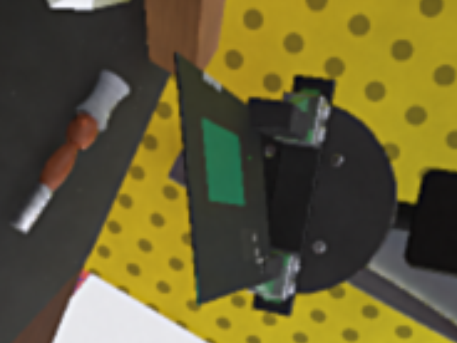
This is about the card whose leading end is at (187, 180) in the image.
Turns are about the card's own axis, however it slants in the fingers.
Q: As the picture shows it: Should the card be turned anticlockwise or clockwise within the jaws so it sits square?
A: Clockwise
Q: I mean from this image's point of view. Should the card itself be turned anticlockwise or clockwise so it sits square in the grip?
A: Clockwise
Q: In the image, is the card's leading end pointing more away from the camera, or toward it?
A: Toward
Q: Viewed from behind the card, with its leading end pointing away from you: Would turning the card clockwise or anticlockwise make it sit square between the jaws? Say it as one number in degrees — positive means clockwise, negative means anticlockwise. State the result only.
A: -15.7
